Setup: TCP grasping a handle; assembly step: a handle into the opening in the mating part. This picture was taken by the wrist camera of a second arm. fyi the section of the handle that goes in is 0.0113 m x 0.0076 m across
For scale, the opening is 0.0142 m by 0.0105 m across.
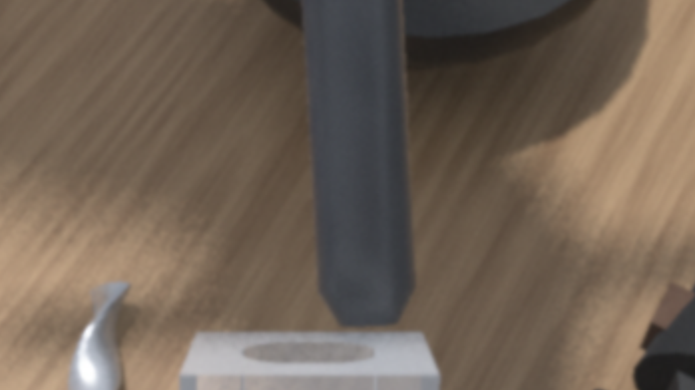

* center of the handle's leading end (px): (368, 324)
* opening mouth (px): (309, 352)
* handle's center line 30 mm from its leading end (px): (354, 59)
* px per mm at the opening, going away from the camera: 2.0
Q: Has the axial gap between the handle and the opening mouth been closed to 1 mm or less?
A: yes
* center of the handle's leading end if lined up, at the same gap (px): (309, 348)
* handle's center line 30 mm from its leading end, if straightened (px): (369, 58)
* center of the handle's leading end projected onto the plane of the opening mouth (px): (368, 328)
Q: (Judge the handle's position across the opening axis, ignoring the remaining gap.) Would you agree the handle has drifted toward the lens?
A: No
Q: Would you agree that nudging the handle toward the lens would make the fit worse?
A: No
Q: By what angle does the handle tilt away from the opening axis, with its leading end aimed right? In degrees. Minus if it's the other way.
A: 3
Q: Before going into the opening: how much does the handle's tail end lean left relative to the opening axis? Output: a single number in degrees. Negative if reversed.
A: 3
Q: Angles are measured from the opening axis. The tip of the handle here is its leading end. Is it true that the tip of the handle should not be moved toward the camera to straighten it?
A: Yes
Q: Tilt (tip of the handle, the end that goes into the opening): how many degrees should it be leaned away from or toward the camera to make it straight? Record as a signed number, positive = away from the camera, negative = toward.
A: 4°
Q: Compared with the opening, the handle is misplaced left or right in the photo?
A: Right
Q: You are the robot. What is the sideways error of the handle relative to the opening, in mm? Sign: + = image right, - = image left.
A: +6.4 mm
